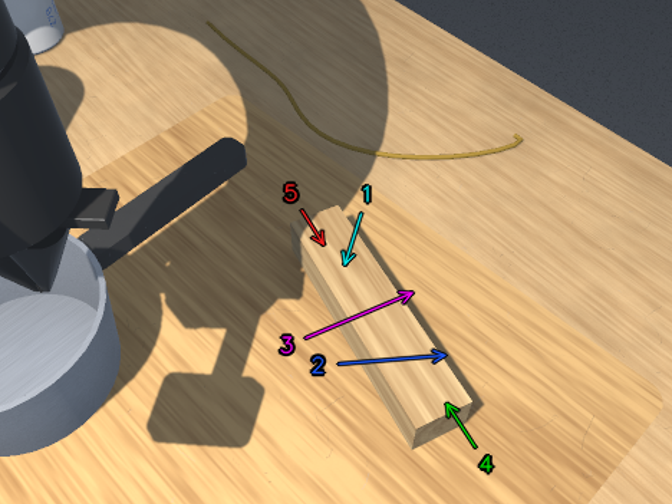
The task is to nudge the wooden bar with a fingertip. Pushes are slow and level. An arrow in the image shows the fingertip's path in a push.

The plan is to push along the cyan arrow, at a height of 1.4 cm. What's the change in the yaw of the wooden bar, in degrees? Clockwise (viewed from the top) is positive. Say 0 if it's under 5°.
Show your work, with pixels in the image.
The push goes from (361, 213) to (345, 264).
In the image, it goes mostly down.
The center of mass is at (371, 316).
The push's line passes left of the center of mass.
Pushing down, left of the center of mass, turns it counterclockwise.
Answer: -16
